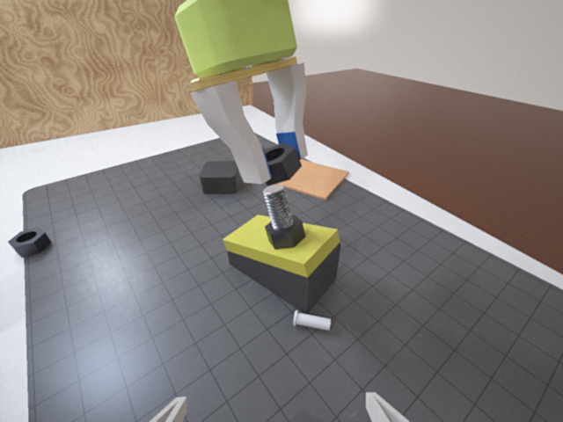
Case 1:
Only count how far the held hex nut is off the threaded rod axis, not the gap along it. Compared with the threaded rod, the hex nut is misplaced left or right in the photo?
Right
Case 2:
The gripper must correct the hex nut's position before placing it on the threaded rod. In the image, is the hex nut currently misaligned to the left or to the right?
To the right
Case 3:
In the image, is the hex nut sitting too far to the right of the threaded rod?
Yes
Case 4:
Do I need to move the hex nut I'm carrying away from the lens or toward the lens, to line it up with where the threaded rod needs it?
I need to move it away from the lens.
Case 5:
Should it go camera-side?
No.
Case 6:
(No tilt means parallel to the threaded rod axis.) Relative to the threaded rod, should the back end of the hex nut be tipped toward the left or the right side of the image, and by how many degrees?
Toward the right side, 10 degrees
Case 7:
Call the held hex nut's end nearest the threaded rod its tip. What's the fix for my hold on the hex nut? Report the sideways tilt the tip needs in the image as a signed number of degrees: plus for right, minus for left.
-10°
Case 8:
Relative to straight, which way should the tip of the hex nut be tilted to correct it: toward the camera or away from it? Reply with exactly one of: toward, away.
toward
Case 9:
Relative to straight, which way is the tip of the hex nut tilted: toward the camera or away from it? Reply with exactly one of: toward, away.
away
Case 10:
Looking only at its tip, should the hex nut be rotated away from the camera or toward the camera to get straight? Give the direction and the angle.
Toward the camera, 9°
